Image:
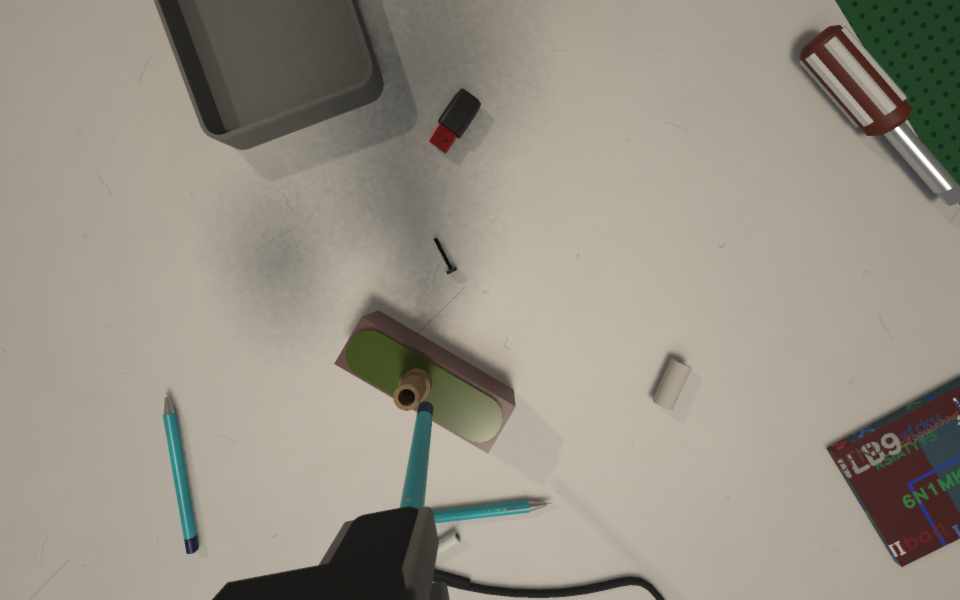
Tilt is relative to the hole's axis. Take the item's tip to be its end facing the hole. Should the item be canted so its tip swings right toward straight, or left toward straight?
Right
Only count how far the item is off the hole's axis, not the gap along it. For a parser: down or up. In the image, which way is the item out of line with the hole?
down
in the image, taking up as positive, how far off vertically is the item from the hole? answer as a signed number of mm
-4 mm
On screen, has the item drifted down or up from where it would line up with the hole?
Down
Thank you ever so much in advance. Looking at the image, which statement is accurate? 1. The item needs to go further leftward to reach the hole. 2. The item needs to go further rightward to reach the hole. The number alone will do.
1
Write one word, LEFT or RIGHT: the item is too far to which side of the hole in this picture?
RIGHT
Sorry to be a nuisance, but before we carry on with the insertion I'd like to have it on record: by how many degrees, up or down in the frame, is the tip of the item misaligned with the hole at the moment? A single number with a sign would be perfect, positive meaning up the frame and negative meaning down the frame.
+9°
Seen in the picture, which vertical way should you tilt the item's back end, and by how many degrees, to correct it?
Up, 9°
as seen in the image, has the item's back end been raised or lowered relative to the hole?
it's been lowered.
